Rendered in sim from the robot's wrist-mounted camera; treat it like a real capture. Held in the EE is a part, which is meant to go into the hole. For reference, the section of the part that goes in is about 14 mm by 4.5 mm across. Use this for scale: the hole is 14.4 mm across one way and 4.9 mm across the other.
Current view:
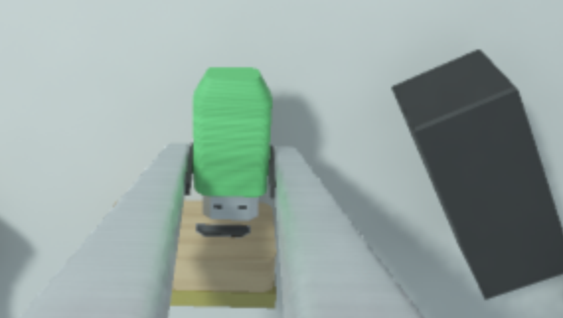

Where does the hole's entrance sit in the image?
(222,230)

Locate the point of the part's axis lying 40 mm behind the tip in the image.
(233,74)

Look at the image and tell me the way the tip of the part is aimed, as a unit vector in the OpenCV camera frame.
[-0.01, 0.86, 0.51]

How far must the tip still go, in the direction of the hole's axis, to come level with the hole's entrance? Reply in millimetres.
10.5 mm

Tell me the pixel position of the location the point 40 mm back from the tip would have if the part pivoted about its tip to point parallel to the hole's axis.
(234,71)

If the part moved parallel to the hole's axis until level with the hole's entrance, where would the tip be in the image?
(229,246)

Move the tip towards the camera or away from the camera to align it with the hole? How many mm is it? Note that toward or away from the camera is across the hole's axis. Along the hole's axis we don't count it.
away, 6.5 mm

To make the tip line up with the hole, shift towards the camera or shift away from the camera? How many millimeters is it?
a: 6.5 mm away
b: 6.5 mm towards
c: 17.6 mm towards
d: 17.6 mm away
a

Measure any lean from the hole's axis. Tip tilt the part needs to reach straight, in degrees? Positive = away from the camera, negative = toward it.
-2°

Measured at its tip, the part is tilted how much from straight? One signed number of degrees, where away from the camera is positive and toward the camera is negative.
+2°

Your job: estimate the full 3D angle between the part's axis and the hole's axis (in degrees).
2°
